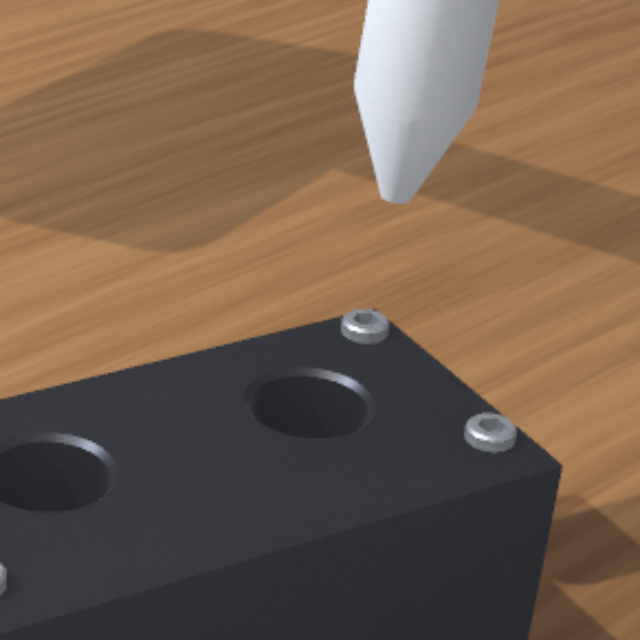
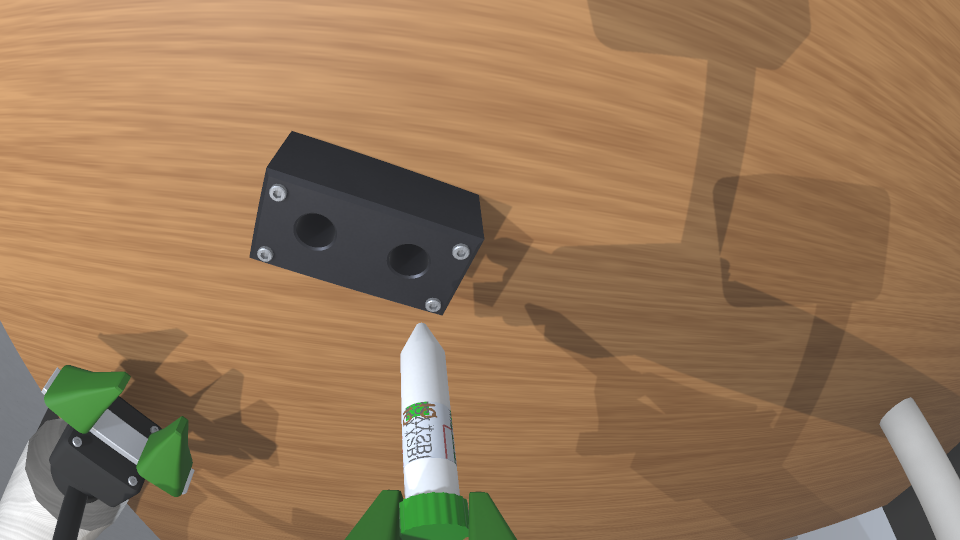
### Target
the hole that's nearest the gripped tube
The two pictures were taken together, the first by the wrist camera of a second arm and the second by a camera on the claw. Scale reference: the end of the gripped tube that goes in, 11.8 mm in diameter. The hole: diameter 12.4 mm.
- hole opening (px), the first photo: (309, 402)
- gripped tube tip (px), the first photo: (395, 197)
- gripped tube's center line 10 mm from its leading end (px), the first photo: (414, 100)
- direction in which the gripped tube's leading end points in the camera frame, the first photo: [-0.13, 0.80, 0.59]
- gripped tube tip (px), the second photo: (421, 326)
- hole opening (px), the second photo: (408, 261)
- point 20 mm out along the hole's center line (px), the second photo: (405, 305)
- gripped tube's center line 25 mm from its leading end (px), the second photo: (425, 401)
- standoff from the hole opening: 24 mm
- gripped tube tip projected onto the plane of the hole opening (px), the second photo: (423, 273)
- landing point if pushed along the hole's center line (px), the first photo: (369, 402)
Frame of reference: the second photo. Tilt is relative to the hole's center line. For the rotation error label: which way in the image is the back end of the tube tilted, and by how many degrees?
Right, 4°
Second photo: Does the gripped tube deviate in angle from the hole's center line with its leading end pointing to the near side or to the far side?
near side
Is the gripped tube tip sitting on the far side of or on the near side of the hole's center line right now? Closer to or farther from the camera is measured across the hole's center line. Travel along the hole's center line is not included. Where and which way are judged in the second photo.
far side
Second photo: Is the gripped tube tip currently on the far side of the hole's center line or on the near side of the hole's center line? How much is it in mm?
4 mm to the far side
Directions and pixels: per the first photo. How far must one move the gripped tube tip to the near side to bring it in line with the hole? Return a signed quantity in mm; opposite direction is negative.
+1
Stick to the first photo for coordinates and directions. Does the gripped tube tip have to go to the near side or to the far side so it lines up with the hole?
near side
